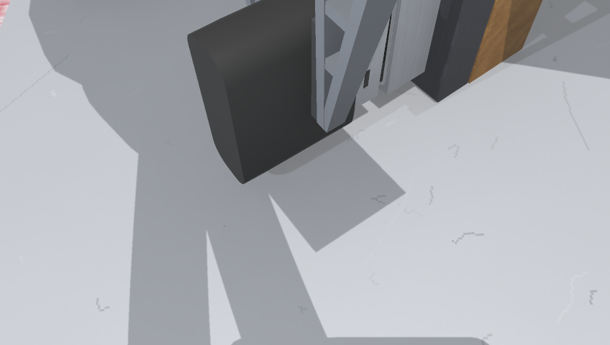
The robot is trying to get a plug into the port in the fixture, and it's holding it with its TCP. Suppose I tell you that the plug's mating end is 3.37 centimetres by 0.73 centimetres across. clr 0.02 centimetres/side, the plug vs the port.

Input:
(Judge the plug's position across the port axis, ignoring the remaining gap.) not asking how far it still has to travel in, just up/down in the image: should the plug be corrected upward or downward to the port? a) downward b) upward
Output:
b
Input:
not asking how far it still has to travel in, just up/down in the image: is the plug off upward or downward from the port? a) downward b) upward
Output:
a
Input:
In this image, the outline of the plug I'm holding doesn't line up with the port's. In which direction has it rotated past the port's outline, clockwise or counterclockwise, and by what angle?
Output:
Clockwise, 2°.
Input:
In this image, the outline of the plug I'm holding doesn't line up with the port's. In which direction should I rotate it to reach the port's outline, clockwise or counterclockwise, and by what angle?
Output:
Counterclockwise, 2°.
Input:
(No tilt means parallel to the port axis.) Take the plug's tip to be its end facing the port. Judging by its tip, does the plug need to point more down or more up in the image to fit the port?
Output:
up
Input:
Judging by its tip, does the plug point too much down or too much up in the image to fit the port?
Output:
down
